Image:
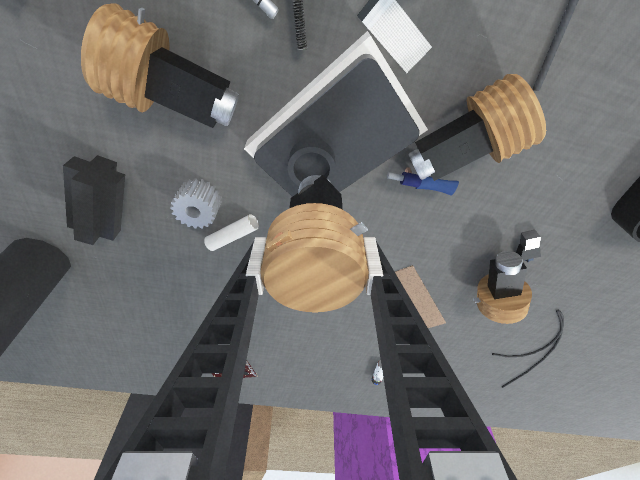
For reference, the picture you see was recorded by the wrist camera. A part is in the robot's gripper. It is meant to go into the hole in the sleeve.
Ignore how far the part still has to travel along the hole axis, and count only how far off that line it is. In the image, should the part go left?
Yes
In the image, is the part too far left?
No
